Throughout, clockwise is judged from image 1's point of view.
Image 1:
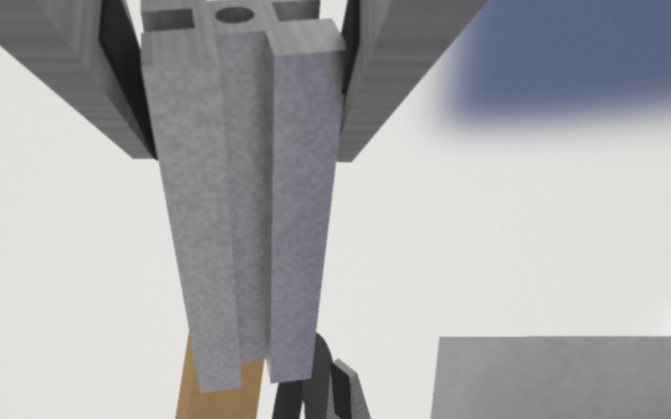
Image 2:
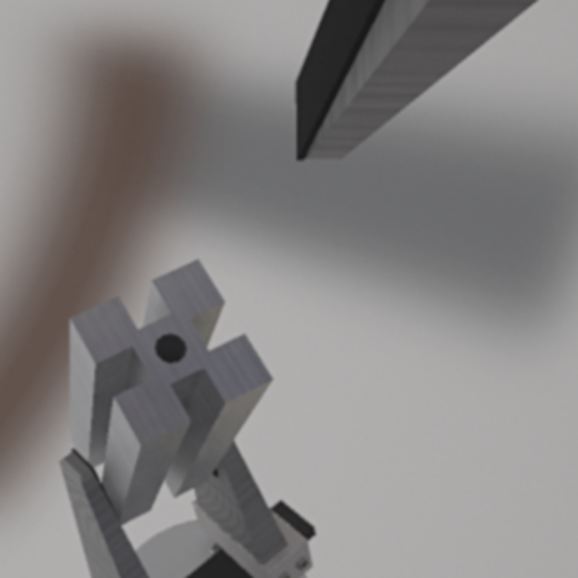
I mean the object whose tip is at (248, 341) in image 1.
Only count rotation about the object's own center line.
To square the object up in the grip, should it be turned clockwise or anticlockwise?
clockwise
